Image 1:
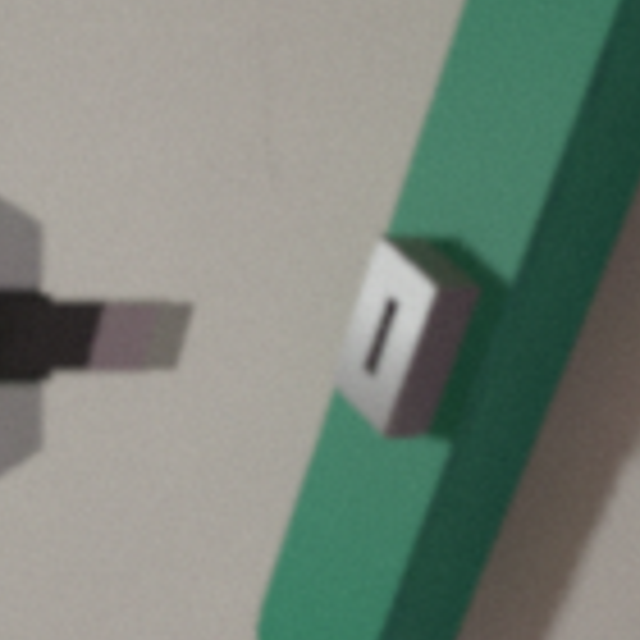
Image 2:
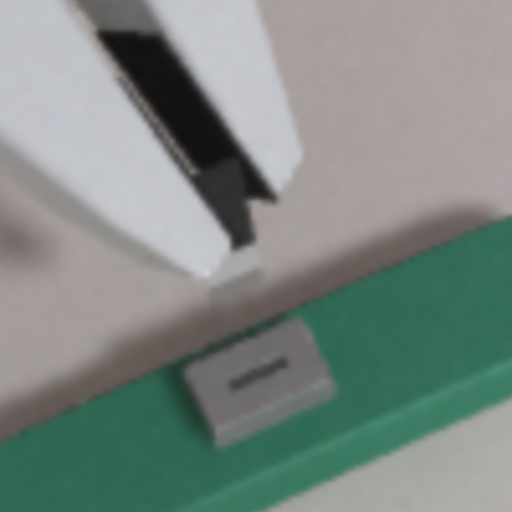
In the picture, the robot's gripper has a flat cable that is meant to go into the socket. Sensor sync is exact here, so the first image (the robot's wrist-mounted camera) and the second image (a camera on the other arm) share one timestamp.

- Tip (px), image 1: [184, 336]
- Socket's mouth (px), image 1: [381, 336]
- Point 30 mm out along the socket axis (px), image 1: [141, 336]
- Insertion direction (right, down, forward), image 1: [0.76, -0.02, 0.65]
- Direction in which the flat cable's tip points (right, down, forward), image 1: [0.76, -0.02, 0.65]
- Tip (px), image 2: [237, 290]
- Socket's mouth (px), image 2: [257, 372]
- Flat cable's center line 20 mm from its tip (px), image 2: [219, 212]
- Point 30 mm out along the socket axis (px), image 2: [232, 271]
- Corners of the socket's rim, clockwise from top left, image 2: [226, 380], [282, 354], [288, 365], [231, 390]
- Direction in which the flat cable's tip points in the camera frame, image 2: [0.01, 0.33, 0.95]
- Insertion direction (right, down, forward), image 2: [0.01, 0.33, 0.95]
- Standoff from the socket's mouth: 25.0 mm
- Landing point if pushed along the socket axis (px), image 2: [257, 372]
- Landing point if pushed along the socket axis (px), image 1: [380, 336]
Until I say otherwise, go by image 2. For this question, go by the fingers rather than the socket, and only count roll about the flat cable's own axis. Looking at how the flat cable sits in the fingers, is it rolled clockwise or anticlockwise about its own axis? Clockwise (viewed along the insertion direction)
Clockwise
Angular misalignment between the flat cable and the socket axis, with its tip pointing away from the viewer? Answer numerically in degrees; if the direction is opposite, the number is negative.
0.0
